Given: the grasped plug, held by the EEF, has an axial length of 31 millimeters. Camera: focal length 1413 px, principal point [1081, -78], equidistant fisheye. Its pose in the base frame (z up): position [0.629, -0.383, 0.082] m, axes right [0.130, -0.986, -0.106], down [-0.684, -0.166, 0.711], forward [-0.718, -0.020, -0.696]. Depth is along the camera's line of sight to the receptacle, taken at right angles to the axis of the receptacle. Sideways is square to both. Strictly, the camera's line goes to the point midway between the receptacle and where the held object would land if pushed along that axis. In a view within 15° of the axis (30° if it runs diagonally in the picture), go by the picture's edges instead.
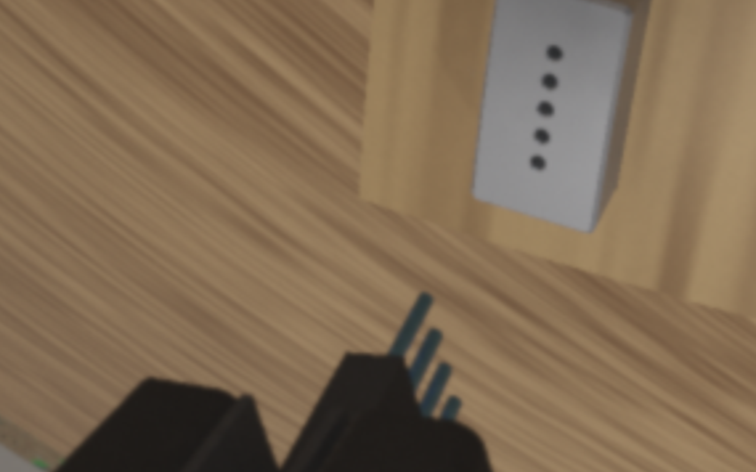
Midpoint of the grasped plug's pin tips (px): [445, 368]
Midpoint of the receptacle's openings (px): [545, 109]
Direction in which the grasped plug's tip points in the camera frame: [-0.07, -0.34, 0.94]
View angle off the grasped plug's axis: 43°
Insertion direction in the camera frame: [-0.03, -0.33, 0.94]
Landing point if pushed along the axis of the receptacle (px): [587, 123]
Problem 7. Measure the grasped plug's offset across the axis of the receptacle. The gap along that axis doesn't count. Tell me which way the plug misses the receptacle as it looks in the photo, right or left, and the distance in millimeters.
Right, 3.4 millimeters
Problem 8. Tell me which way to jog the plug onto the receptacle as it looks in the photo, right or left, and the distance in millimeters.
Left, 3.4 millimeters
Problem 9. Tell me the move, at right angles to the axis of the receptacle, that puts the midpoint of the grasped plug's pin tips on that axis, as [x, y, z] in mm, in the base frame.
[0.6, 3.6, -0.1]
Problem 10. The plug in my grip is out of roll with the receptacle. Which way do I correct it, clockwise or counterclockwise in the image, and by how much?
Clockwise, by 17°.
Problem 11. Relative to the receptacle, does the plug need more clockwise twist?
Yes.
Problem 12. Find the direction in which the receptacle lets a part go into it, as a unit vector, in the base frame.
[-0.46, 0.07, -0.89]
